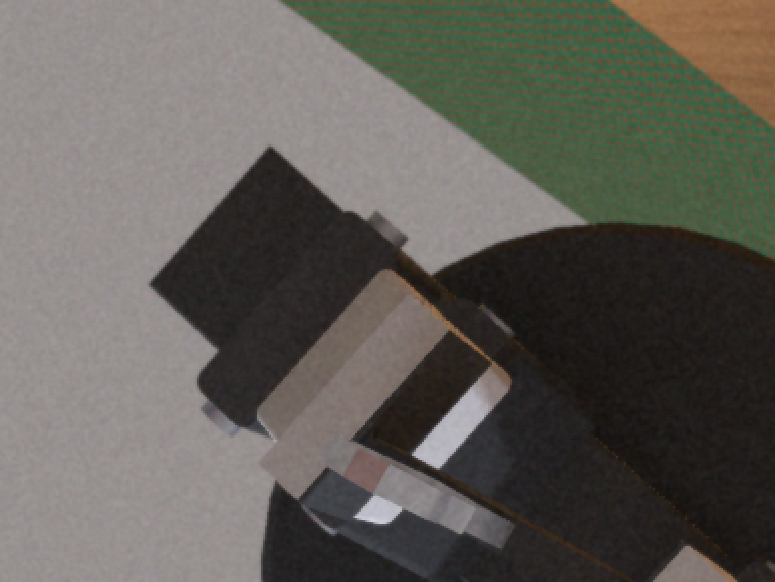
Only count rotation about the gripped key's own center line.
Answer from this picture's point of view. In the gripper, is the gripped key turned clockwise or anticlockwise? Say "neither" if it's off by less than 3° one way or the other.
anticlockwise
